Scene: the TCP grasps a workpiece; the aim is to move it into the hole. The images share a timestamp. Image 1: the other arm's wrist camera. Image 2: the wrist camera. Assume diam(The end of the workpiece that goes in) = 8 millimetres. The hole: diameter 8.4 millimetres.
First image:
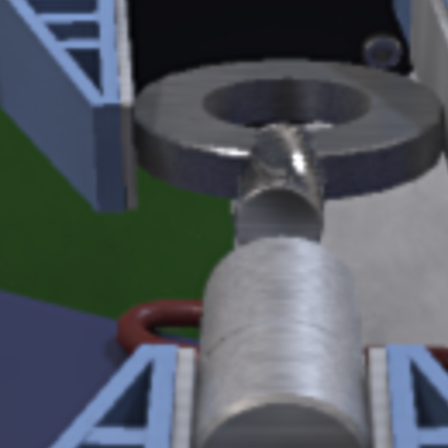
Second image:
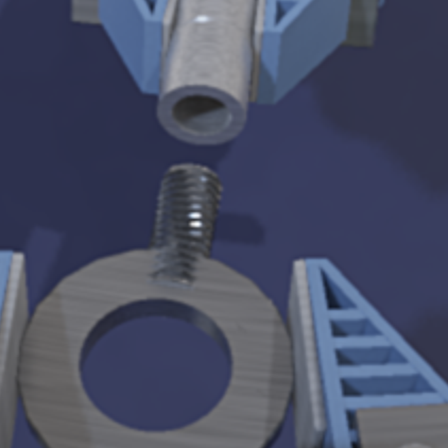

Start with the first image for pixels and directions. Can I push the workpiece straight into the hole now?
No. Tilt the workpiece's back end 5° toward the viewer, pivoting on its leading end. Shift the workpiece 0.8 mm away from the viewer. Then guide it straight in.

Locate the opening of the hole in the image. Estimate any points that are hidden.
(281, 304)

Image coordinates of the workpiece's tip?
(278, 226)

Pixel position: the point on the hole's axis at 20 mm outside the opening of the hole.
(281, 198)

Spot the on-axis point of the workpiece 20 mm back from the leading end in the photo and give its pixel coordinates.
(284, 151)

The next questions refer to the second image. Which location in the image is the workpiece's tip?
(192, 180)

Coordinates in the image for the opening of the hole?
(201, 115)

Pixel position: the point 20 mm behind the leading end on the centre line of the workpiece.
(167, 313)

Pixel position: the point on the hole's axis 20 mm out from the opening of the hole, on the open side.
(183, 228)

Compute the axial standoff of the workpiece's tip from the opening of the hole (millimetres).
12.6

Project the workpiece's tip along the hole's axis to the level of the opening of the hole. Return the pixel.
(203, 111)

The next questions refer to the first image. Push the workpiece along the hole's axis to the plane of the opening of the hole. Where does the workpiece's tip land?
(277, 295)
